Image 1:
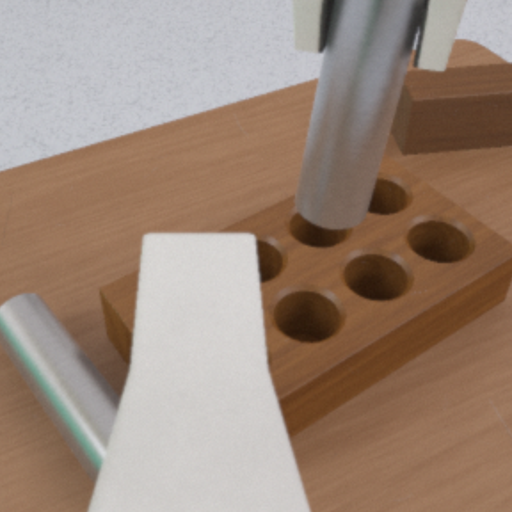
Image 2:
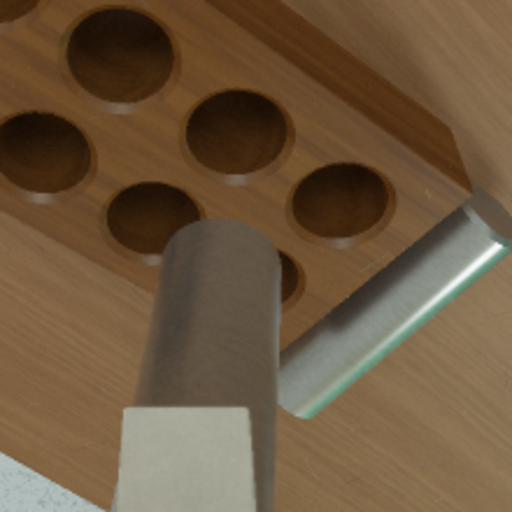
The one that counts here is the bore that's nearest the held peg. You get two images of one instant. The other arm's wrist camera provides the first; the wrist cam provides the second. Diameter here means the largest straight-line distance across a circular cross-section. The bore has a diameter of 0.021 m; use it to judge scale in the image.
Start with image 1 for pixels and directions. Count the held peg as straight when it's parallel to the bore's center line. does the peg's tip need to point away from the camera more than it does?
yes

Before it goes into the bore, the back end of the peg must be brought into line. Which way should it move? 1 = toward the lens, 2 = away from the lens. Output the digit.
1

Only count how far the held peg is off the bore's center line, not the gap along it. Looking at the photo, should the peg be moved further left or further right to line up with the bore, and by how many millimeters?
Further left, 3.4 mm

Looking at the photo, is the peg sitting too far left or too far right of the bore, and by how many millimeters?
Too far right, 3.4 mm

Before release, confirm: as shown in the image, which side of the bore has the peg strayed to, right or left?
Right

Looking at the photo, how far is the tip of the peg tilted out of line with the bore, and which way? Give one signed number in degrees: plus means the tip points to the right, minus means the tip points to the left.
-6°

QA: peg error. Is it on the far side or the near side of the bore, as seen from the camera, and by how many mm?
Far side, 3.2 mm

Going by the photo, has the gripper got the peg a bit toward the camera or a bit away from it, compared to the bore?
A bit away from the camera, 3.2 mm.
